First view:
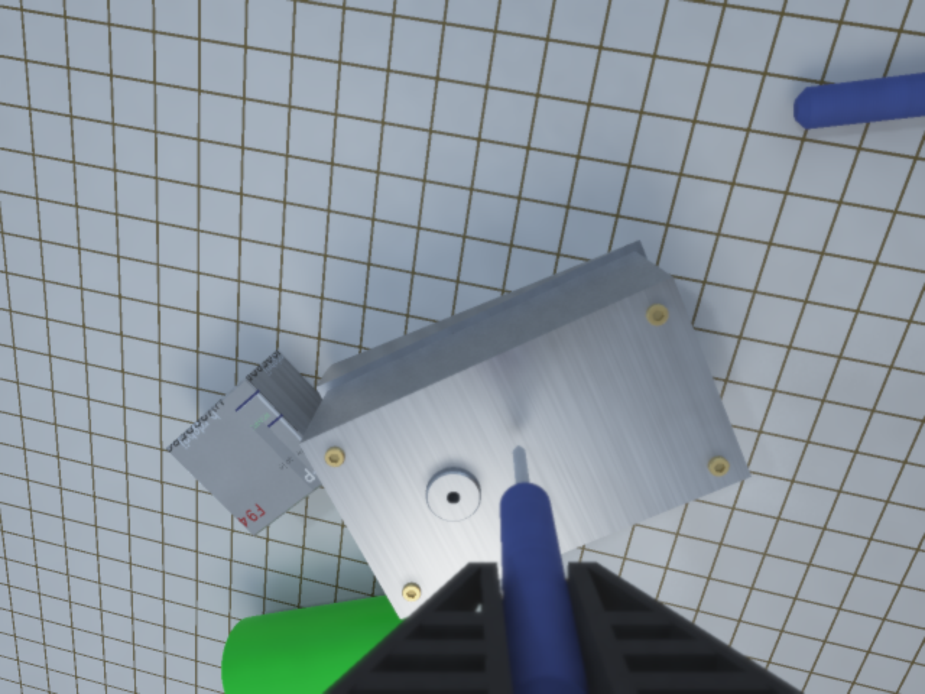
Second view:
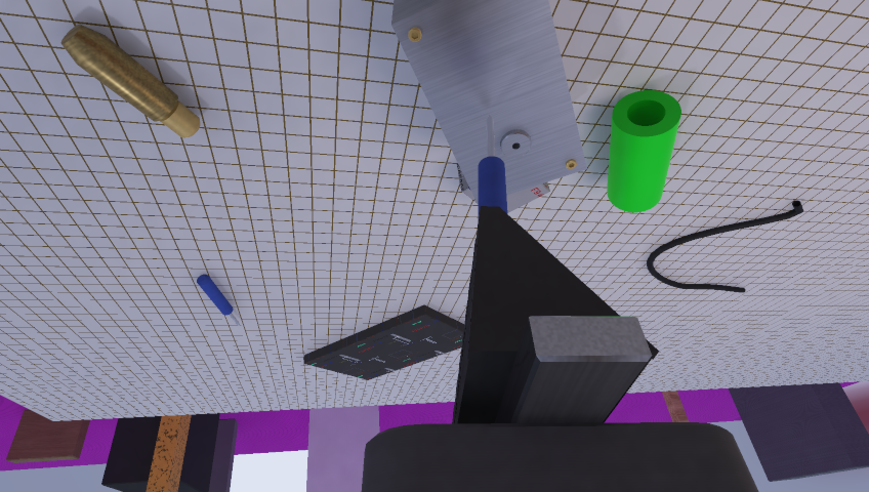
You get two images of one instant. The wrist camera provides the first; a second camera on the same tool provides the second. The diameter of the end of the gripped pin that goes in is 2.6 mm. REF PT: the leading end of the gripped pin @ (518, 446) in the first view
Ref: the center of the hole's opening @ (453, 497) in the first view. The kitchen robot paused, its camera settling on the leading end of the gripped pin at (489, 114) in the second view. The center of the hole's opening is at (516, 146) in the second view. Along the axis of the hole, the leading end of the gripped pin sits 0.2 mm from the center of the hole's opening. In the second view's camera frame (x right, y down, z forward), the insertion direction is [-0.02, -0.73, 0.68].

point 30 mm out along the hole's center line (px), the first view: (451, 584)
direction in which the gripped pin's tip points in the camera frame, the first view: [0.04, -0.20, 0.98]
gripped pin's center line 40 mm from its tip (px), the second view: (492, 190)
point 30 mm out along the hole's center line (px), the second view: (529, 198)
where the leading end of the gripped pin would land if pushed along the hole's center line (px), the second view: (489, 114)
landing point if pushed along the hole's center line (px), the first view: (518, 445)
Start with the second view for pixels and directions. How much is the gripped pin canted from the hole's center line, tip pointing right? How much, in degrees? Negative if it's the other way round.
5
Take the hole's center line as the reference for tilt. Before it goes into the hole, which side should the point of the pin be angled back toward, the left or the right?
It should be angled back toward the left.
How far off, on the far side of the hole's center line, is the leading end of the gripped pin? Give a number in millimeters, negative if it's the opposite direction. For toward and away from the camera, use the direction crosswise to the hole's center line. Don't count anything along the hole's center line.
-16.2
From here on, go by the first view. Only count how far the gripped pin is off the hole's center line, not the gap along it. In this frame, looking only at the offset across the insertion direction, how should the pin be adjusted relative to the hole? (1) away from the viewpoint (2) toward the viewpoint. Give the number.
1
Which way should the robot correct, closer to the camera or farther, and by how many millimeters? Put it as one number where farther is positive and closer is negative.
+10.7 mm
